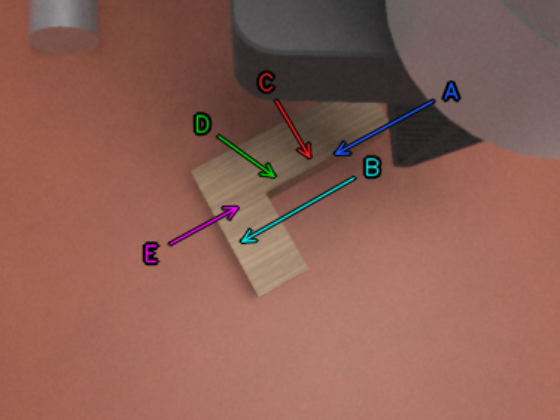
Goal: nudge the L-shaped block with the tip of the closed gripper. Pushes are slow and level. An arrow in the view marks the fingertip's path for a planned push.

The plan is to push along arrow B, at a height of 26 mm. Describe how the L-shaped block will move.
It slides, and turns clockwise by about 20° (seen from above).
